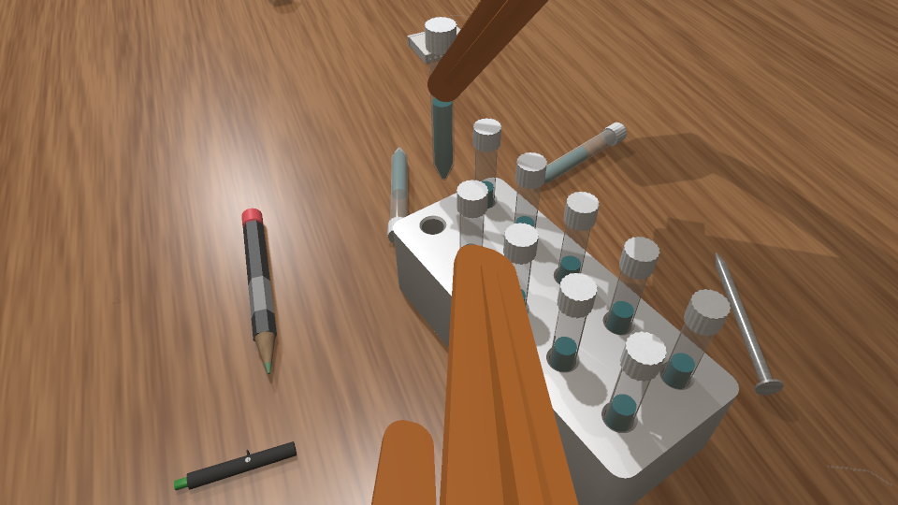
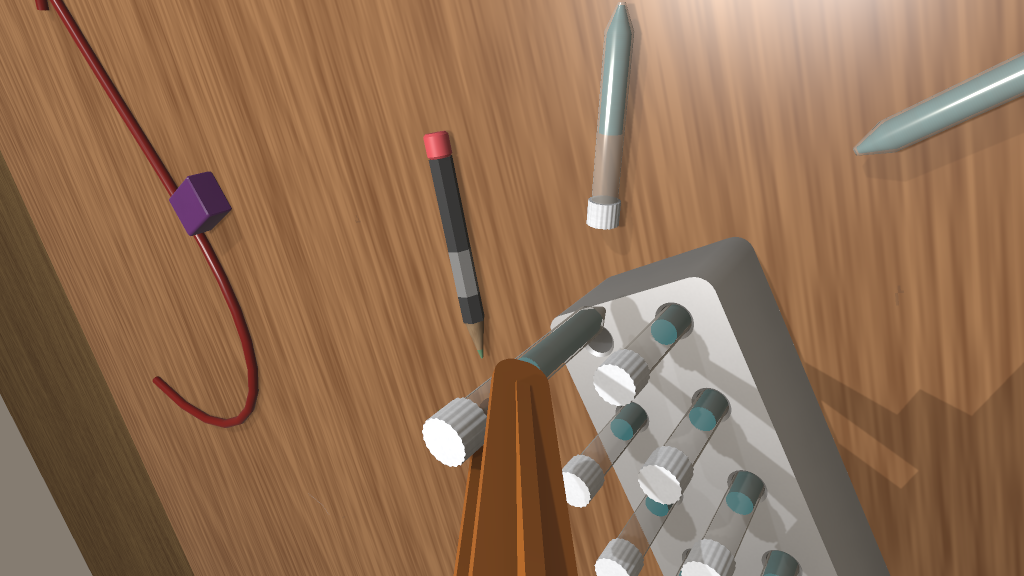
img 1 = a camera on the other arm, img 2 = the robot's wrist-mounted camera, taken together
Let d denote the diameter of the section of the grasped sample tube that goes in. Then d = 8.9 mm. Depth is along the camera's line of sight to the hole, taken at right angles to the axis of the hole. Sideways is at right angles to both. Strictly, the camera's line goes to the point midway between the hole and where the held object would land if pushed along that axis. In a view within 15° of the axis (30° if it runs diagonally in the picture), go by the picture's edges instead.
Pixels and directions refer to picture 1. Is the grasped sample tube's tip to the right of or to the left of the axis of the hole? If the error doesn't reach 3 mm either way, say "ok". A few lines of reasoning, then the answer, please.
Leading end at [444, 178], hole at [432, 225]
Gap along the axis ≈ 10.8 mm
Pushed straight in, it lands at [444, 197]
Its miss has a component of 12.3 px to the right
Scale that way ≈ 2.32 px/mm
Offset = 12.3 / 2.32 = 5.3 mm
So: Right

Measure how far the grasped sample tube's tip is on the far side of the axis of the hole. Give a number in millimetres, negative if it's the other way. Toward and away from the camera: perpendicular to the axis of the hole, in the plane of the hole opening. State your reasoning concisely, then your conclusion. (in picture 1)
Picture 1: leading end at [444, 178], hole at [432, 225]
Picture 2: leading end at [602, 310], hole at [597, 340]
Let g be the gap along the axis, d the offset away from picture 1's camera, and s the offset to the right in picture 1
s ≈ 5.3 mm
In picture 1 it looks 19.6 mm out along the axis: 0.72 g + 0.7 d - 0.01 s = 19.6
In picture 2 it looks -6.8 mm out along the axis: 0.62 g - 0.65 d - 0.45 s = -6.8
Solving: g = 10.7 mm, d = 17.0 mm
So: 17.0

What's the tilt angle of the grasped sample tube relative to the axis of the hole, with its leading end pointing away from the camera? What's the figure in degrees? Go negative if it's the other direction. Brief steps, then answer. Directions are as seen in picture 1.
If it were straight, the grasped sample tube would be seen about 50° from end-on
It's seen about 50° from end-on
Its back end leans 50 - 50 = 0°
So: 0
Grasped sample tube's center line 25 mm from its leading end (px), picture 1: [442, 130]
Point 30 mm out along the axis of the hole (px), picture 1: [430, 169]
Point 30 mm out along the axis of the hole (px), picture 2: [547, 385]
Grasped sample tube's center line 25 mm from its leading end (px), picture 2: [557, 347]
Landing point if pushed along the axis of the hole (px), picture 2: [618, 296]
